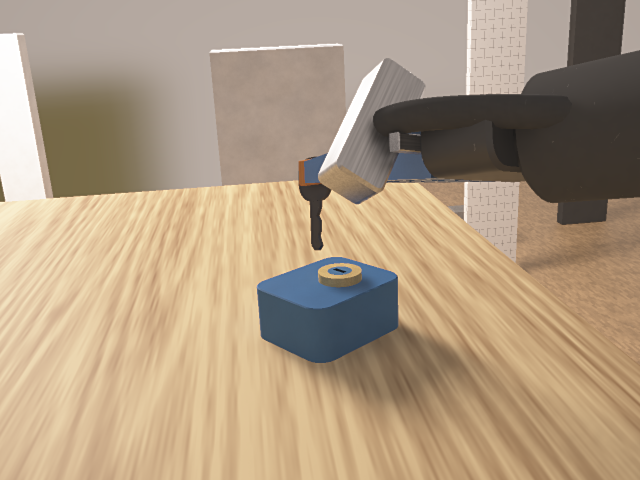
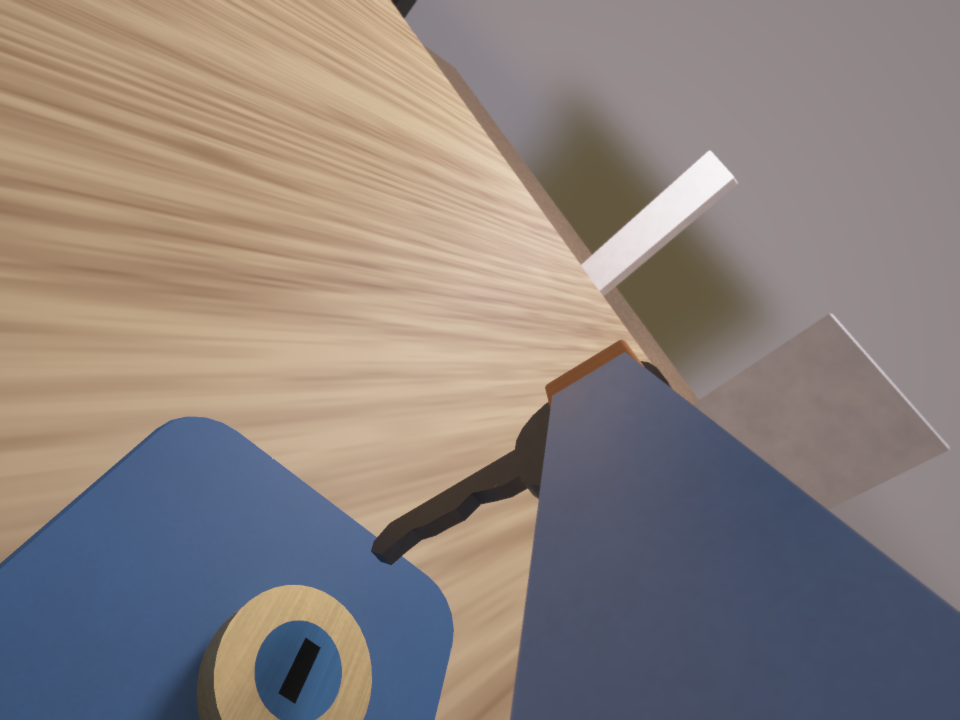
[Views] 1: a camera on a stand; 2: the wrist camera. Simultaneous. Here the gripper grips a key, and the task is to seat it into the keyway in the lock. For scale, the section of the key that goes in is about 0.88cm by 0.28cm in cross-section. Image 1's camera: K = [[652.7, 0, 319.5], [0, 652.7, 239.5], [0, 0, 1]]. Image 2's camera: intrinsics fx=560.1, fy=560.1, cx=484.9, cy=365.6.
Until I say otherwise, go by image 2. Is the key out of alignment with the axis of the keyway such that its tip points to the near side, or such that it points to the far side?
near side
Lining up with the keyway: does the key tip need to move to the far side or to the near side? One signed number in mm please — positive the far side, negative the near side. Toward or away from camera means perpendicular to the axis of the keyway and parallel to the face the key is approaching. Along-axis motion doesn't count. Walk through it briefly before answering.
Image 2: tip at (377, 551), keyway at (300, 669)
Image 1: tip at (317, 250), keyway at (339, 270)
Let g be the gap along the axis, d the offset away from image 2's camera, and s the offset downward in image 2
s ≈ -8.5 mm
In image 2 it looks 18.8 mm out along the axis: 0.54 g + 0.84 d + 0.06 s = 18.8
In image 1 it looks 13.2 mm out along the axis: 0.94 g + 0.34 d + 0.1 s = 13.2
Solving: g = 8.6 mm, d = 17.4 mm
Answer: -17.4
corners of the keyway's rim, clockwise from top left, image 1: (332, 269), (336, 268), (347, 271), (343, 273)
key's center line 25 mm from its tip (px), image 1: (316, 210)
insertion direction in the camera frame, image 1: [0.05, 0.95, 0.31]
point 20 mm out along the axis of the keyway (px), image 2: (374, 620)
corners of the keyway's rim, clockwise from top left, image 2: (305, 637), (320, 647), (295, 704), (277, 693)
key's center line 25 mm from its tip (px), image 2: (493, 484)
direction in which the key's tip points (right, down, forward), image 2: [-0.83, 0.52, 0.20]
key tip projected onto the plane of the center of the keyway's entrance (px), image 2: (349, 571)
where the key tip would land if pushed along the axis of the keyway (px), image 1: (318, 263)
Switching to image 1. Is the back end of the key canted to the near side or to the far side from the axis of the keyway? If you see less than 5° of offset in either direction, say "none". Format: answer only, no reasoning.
far side
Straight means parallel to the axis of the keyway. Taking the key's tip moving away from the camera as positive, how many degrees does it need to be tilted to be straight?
18°
